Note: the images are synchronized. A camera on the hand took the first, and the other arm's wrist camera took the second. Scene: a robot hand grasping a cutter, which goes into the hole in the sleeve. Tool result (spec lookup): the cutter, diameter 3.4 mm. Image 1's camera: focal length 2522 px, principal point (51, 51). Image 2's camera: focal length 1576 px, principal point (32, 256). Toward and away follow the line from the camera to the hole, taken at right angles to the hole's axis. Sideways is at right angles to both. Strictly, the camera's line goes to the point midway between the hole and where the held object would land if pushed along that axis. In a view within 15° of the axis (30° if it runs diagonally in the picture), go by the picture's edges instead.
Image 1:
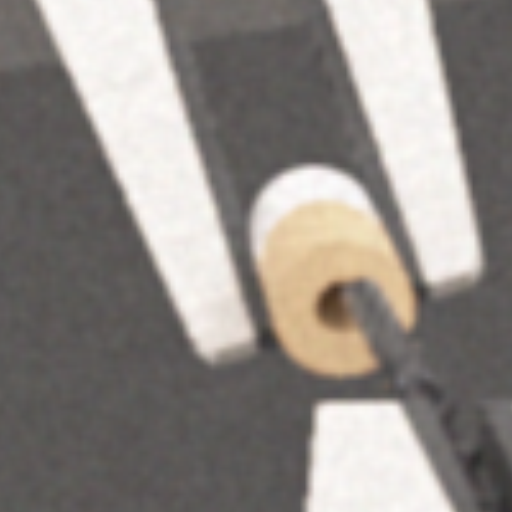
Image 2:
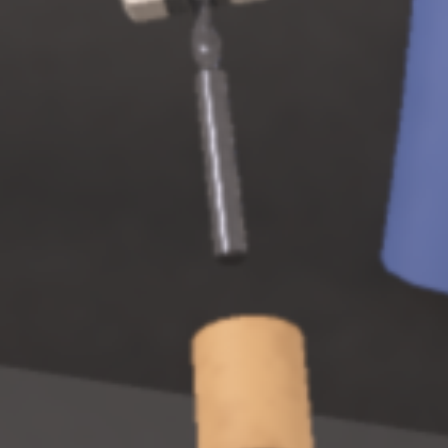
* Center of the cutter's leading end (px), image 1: (362, 295)
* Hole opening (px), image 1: (343, 308)
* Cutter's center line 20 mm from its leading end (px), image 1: (405, 372)
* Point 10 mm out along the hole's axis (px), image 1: (357, 344)
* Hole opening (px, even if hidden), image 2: (247, 341)
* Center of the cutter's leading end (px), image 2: (231, 260)
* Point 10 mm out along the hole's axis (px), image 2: (241, 262)
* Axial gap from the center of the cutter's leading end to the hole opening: 8.4 mm
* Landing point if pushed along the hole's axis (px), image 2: (236, 327)
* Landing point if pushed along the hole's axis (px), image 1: (350, 267)

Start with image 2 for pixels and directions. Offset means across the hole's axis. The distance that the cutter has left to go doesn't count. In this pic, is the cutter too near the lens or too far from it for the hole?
Too near

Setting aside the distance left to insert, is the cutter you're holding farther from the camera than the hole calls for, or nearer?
Nearer

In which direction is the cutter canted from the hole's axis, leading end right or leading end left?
Right

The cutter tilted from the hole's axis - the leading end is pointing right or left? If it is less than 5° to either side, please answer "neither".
neither
